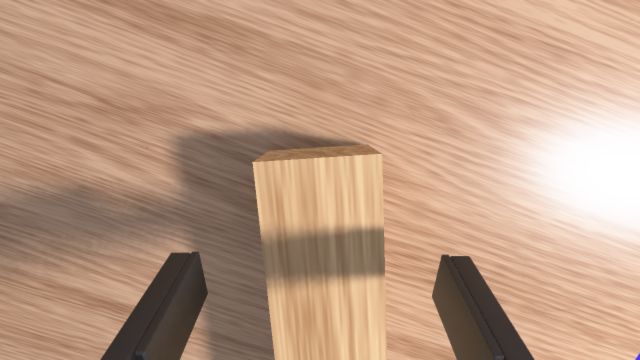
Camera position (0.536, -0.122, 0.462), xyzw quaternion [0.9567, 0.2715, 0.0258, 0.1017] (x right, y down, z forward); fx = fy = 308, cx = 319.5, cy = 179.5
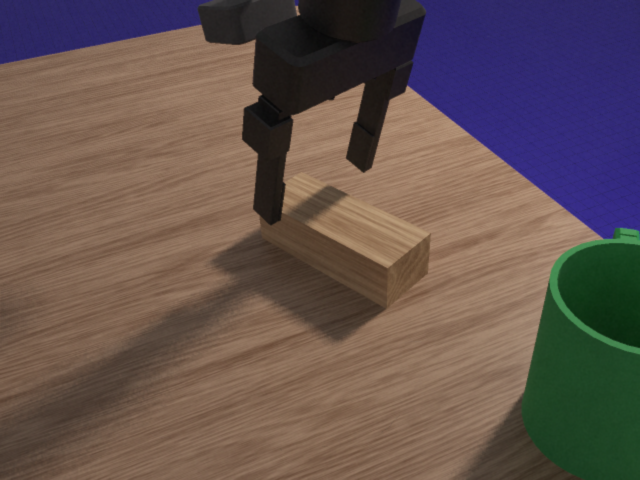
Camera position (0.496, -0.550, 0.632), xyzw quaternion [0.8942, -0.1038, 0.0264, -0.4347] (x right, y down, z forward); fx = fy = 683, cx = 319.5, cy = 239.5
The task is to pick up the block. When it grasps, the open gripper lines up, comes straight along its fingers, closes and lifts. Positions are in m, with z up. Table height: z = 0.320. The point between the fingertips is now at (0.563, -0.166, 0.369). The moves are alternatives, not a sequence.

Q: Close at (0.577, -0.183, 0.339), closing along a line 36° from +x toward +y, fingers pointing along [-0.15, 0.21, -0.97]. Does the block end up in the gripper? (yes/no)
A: yes

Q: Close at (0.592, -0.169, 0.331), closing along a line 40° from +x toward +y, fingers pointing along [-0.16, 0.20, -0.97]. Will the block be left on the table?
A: Yes.

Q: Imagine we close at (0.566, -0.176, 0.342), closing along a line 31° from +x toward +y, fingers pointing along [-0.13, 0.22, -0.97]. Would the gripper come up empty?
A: No.

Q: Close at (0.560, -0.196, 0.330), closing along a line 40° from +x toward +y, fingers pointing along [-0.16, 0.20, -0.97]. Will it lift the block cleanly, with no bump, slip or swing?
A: No

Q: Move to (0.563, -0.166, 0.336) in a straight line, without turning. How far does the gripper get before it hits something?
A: All the way

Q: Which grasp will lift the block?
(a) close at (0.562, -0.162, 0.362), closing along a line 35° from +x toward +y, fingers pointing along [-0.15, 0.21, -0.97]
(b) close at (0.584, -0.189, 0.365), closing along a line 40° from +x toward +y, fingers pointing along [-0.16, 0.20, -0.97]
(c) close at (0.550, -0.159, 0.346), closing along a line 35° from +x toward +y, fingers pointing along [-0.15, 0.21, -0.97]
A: (c)

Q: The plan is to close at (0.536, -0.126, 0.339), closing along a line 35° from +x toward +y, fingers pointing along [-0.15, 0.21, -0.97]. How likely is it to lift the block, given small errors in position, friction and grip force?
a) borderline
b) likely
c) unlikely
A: a

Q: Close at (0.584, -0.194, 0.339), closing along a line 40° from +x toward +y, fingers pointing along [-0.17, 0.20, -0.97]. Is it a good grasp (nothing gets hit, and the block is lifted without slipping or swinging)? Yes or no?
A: Yes

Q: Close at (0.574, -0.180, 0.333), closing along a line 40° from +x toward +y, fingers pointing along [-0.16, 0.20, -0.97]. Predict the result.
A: It's held firmly, and lifts cleanly.

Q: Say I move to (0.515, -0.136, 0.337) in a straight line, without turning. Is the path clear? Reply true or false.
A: false

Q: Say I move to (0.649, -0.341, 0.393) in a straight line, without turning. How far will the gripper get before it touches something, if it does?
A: About 0.176 m
